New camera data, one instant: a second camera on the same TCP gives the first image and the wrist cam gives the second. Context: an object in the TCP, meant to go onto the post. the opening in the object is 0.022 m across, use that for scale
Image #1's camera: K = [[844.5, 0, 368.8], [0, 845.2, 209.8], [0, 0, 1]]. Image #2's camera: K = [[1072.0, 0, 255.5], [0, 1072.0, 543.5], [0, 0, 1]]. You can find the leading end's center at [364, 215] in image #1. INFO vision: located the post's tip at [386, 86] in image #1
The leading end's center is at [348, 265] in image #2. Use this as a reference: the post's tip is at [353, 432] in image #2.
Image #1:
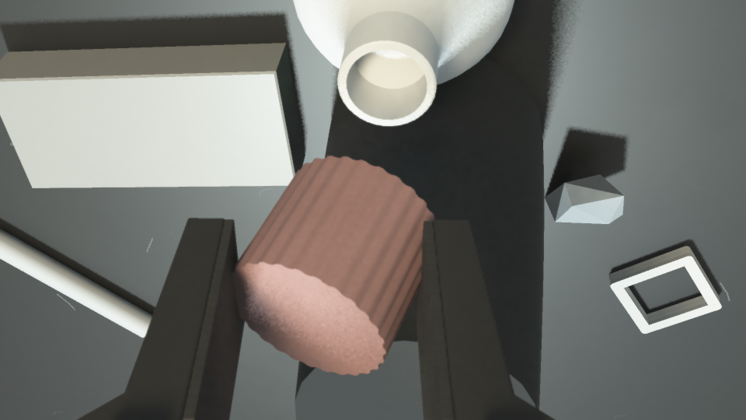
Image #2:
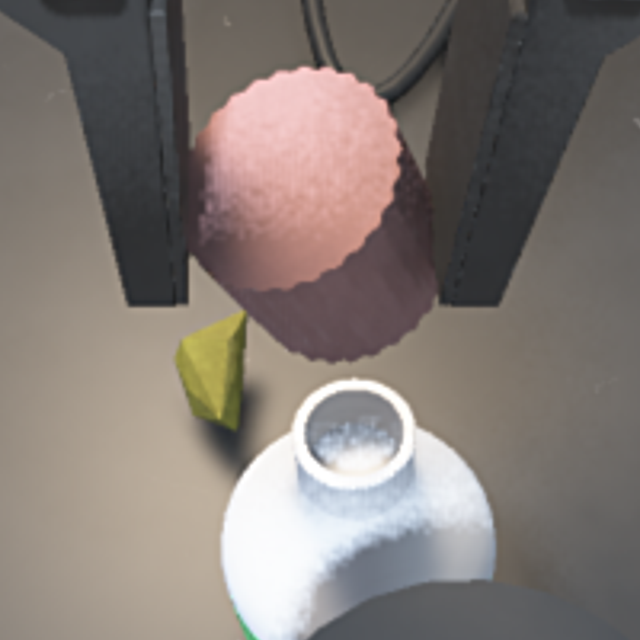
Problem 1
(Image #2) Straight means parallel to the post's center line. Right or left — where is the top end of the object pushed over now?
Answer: It is pushed over to the left.
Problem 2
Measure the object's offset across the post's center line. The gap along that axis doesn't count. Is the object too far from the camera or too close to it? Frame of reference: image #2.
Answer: Too far from the camera, by 1.2 mm.
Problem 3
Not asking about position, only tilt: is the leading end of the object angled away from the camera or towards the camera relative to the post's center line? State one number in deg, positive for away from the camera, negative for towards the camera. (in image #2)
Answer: +10
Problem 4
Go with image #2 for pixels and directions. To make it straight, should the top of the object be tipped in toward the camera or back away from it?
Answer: It should be tipped 10 degrees back away from the camera.
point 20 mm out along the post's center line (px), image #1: [377, 143]
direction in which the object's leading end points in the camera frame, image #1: [0.40, -0.70, 0.59]
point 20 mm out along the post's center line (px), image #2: [351, 365]
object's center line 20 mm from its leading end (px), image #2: [290, 187]
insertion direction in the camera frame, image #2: [0.10, 0.38, 0.92]
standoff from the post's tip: 41.8 mm
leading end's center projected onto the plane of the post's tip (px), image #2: [353, 425]
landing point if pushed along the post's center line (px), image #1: [386, 80]
